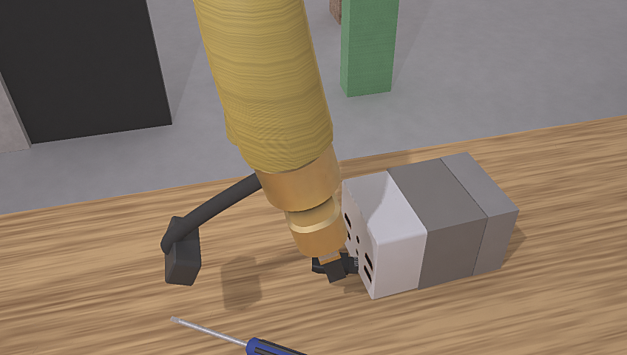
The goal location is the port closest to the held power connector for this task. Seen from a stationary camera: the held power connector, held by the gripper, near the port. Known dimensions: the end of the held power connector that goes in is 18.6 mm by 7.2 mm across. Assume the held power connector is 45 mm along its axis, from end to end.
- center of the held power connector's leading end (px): (357, 264)
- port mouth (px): (368, 260)
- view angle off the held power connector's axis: 83°
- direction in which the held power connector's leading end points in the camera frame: [1.00, 0.07, 0.03]
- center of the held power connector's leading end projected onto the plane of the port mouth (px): (370, 261)
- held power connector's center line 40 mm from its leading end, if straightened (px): (318, 274)

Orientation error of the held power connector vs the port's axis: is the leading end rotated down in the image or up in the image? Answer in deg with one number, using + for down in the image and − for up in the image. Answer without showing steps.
17

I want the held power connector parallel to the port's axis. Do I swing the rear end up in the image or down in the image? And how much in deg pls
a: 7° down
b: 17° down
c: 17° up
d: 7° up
b

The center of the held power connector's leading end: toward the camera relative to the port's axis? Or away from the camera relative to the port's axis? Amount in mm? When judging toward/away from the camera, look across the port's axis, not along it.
Can't tell exactly from this view: somewhere between 15.0 mm toward and 0.0 mm. I'd look again from closer, or from another side.
